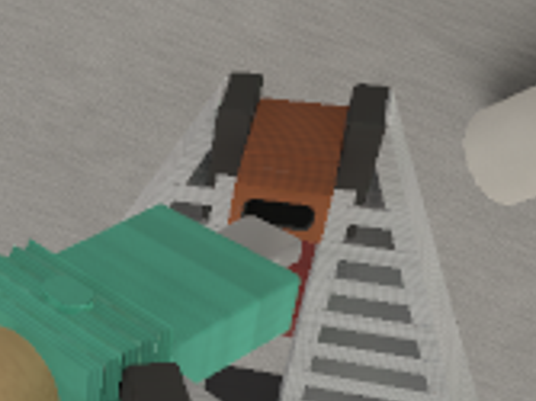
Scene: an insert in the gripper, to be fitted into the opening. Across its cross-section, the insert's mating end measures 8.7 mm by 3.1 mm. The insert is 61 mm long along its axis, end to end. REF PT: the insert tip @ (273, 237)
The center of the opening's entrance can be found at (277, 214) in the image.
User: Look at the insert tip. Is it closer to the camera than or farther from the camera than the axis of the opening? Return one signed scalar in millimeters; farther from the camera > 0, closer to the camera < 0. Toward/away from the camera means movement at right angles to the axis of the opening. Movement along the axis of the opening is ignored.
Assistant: -11.2

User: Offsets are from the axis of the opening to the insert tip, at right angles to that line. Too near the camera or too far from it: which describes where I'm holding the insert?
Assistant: Too near the camera.
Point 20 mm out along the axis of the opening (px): (259, 293)

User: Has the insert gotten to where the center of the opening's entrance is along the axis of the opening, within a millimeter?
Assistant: No
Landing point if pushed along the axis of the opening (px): (295, 142)
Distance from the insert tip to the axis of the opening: 11.2 mm
